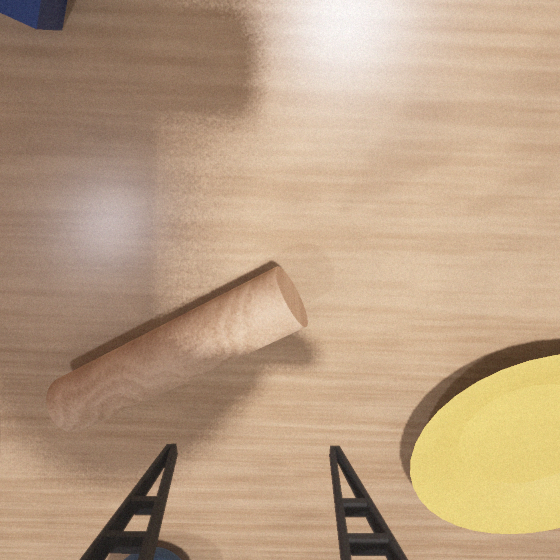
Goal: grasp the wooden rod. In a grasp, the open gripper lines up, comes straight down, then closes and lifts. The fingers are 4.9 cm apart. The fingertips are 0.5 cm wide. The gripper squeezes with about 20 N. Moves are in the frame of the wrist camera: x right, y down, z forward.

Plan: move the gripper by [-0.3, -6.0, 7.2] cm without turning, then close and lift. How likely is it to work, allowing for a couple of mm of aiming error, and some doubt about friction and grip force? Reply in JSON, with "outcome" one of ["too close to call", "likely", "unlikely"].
{"outcome": "unlikely"}

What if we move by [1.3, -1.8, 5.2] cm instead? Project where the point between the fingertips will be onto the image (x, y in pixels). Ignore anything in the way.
[291, 362]

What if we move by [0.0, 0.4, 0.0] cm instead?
[253, 462]
